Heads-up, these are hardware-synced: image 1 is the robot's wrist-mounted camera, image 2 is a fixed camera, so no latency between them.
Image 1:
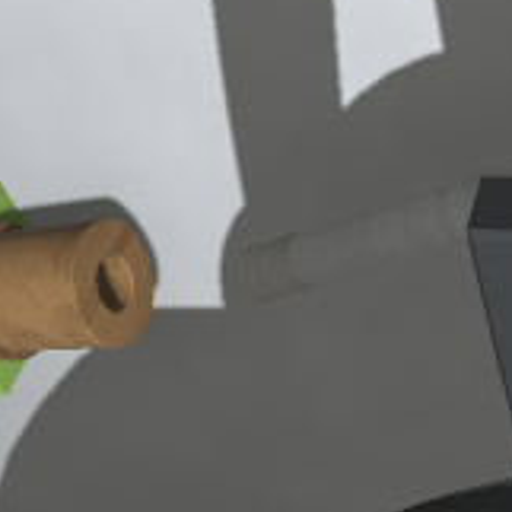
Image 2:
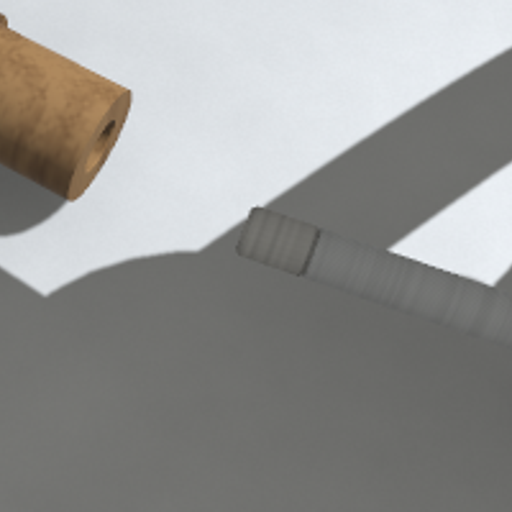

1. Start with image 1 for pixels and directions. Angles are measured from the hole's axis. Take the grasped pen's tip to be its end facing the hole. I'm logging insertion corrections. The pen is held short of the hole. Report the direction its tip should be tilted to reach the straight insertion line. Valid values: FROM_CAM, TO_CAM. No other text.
TO_CAM
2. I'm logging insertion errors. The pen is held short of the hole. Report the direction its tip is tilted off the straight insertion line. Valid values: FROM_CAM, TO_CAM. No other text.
FROM_CAM
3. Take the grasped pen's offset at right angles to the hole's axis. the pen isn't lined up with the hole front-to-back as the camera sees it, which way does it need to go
forward, toward the camera
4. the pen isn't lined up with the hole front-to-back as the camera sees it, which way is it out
back, away from the camera
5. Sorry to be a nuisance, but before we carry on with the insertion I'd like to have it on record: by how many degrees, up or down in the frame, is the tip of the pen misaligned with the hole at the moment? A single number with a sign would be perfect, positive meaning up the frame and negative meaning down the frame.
-8°
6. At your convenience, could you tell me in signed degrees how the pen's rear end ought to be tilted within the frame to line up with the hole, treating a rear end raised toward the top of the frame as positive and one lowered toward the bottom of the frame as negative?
-8°
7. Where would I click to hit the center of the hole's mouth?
(115, 283)
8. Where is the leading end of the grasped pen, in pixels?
(251, 276)
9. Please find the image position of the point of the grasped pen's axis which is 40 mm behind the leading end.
(420, 225)
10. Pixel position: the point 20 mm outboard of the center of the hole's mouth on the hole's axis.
(190, 276)
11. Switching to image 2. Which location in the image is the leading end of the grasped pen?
(243, 229)
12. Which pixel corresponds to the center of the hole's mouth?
(100, 146)
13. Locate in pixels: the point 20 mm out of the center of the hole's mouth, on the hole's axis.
(186, 191)
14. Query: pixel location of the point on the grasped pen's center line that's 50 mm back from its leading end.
(492, 315)
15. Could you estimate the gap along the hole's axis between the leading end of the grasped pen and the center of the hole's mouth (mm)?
33.6 mm
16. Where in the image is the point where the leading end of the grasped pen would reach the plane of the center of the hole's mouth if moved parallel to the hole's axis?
(96, 151)
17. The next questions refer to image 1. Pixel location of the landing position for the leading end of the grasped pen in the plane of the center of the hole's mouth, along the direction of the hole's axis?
(119, 288)
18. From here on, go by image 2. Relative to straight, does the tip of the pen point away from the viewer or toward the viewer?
toward
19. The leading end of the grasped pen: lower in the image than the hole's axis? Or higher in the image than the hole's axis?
lower
